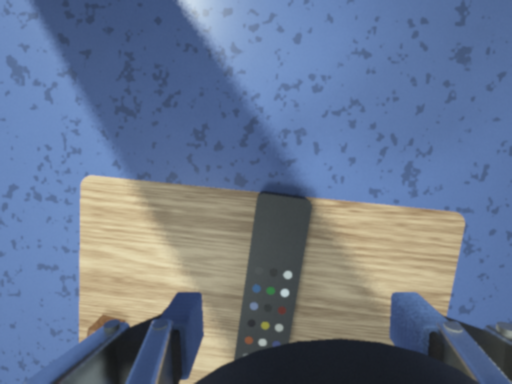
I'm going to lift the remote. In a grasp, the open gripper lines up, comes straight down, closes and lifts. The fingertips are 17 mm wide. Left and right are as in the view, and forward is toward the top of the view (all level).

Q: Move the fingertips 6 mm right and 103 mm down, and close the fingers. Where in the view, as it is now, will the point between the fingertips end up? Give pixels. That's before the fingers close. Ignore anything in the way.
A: (289, 236)

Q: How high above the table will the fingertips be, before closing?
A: 34 mm

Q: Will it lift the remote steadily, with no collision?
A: No.
